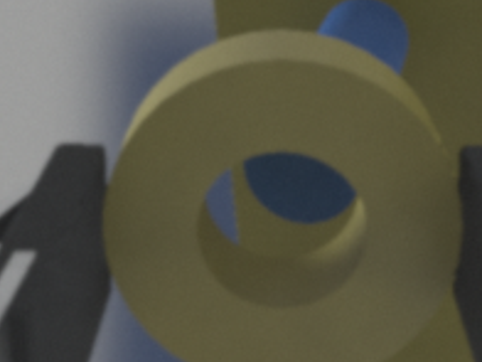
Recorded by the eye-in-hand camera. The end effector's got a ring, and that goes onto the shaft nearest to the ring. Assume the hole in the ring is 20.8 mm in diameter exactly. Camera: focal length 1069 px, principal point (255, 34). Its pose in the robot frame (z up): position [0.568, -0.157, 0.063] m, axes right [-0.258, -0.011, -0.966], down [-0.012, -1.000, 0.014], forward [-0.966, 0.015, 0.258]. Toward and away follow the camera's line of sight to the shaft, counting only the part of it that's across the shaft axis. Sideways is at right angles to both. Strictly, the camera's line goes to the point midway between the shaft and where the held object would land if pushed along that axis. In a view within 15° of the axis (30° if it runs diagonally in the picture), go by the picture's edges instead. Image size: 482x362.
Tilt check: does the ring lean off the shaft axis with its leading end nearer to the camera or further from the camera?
further
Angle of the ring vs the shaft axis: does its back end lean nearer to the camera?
yes
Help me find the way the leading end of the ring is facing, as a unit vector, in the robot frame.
[-0.94, 0.27, 0.22]
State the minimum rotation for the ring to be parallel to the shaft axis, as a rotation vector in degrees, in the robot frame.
[-4, -12, -2]
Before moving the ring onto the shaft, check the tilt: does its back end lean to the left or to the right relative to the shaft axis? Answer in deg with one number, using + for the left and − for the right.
-10
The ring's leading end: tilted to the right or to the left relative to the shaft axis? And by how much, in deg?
left, 10°
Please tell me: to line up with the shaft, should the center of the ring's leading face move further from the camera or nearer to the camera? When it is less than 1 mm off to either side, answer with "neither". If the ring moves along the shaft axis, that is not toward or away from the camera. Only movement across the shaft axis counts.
further
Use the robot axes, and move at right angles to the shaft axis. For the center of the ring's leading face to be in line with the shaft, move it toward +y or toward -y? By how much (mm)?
-y, 2.8 mm
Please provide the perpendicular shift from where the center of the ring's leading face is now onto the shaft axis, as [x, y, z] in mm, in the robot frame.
[-0.9, -2.8, 0.1]
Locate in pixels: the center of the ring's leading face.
(281, 187)
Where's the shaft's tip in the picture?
(301, 169)
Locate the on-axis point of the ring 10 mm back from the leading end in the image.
(281, 218)
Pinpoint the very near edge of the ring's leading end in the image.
(348, 42)
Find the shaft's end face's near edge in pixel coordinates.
(325, 120)
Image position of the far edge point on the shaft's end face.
(278, 216)
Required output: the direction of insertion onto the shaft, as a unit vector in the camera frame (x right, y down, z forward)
[0.24, -0.30, 0.92]
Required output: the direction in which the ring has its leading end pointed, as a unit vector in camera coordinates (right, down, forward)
[0.02, -0.26, 0.97]
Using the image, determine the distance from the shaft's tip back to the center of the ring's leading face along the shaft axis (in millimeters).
12.2 mm
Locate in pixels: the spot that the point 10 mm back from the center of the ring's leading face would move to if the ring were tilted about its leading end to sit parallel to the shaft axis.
(264, 221)
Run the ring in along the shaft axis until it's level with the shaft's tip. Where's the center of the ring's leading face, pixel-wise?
(300, 150)
